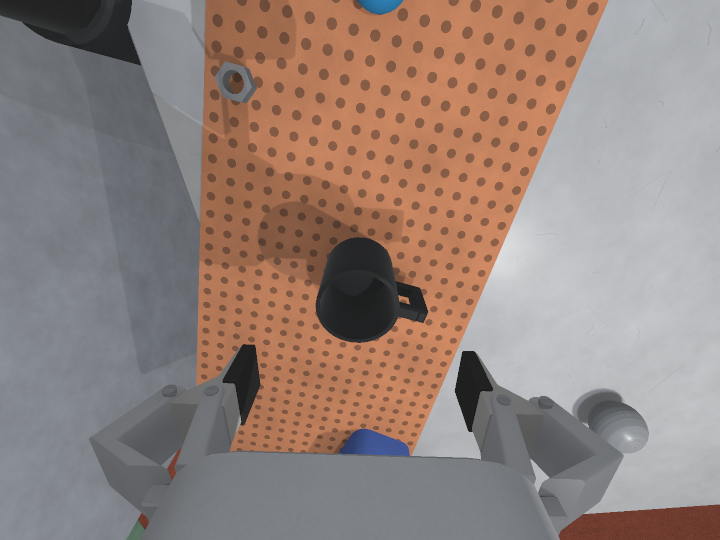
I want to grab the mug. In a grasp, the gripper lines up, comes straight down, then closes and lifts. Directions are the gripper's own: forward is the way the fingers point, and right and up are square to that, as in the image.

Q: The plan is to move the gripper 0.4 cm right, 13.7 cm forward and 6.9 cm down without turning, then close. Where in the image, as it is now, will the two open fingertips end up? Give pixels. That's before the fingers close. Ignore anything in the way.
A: (315, 324) and (412, 327)

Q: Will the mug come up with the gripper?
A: No

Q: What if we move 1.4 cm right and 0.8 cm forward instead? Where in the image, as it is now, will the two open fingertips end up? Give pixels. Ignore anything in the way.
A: (291, 355) and (482, 361)

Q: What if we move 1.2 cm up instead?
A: (255, 344) and (461, 350)

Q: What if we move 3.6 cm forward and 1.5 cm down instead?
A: (279, 344) and (437, 348)

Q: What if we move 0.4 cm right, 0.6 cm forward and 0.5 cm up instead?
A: (270, 347) and (465, 353)
